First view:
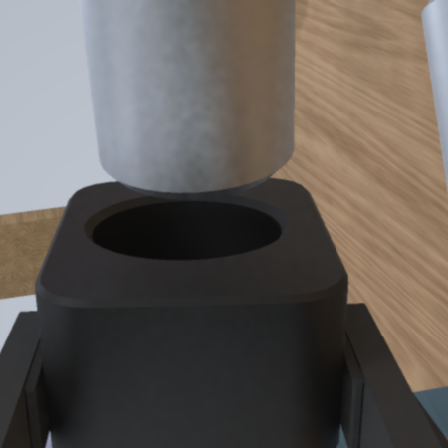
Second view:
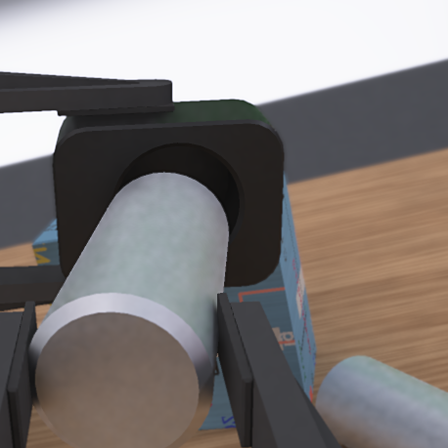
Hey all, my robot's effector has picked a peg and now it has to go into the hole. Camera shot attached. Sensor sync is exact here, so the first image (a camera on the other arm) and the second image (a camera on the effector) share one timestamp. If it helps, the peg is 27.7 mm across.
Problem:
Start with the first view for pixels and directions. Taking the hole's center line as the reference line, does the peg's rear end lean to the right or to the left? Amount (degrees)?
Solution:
2° left
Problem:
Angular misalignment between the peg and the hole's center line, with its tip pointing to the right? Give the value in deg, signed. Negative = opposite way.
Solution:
2
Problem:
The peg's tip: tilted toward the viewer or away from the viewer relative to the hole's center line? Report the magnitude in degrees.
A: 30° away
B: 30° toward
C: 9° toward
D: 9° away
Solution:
D
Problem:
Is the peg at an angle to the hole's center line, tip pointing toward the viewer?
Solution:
no
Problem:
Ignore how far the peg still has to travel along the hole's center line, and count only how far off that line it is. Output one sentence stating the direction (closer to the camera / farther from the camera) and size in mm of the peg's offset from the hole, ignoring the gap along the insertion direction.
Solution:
The peg is 3.4 mm closer to the camera.
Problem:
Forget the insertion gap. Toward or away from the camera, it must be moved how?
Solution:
Away from the camera
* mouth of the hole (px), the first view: (186, 222)
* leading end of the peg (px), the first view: (196, 162)
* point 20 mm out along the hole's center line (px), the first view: (182, 89)
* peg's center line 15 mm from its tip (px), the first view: (190, 58)
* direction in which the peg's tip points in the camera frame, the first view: [0.06, 0.83, 0.55]
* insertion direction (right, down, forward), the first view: [0.03, 0.91, 0.41]
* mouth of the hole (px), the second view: (178, 208)
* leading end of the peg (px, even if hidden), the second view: (166, 231)
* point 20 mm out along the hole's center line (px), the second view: (185, 238)
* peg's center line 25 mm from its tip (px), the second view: (153, 270)
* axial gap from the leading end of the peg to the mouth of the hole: 10.3 mm
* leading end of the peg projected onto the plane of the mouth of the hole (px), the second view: (163, 216)
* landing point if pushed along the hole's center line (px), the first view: (198, 230)
